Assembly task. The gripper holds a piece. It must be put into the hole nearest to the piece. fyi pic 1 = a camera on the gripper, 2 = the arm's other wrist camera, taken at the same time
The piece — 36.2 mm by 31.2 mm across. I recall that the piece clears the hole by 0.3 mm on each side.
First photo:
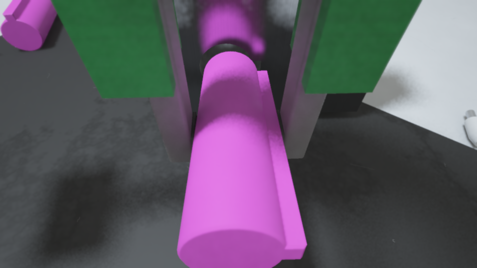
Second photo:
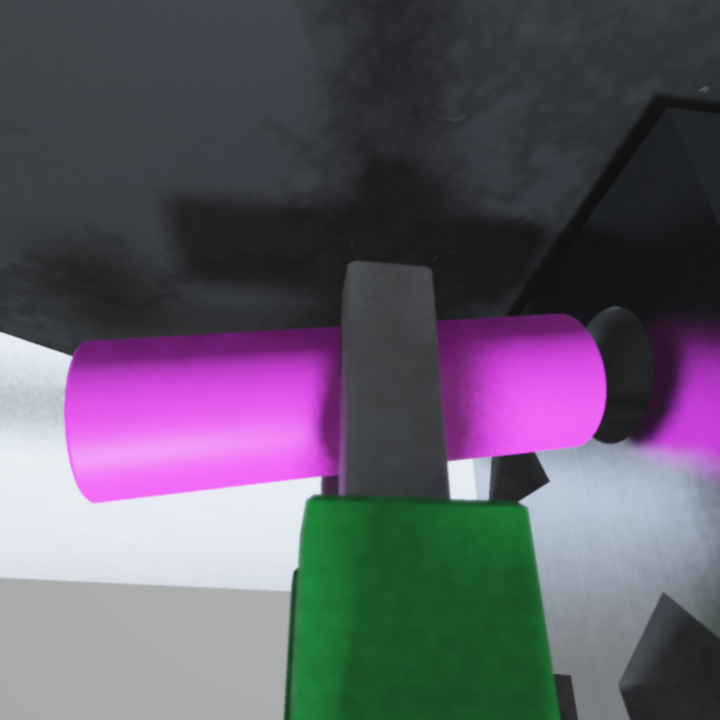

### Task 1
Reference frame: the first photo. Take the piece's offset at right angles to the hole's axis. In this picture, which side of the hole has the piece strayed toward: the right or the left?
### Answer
It has strayed toward the right.

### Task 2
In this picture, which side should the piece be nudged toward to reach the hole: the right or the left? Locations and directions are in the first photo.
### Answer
It should be nudged toward the left.

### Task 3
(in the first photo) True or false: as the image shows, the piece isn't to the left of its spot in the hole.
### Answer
True

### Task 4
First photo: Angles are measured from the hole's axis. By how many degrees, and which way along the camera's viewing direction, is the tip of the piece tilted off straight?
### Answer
9.5° away from the camera

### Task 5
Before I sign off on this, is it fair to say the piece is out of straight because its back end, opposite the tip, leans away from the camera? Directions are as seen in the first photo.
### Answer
No

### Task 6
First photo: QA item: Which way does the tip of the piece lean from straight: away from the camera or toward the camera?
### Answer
The tip leans 9.5° away from the camera.
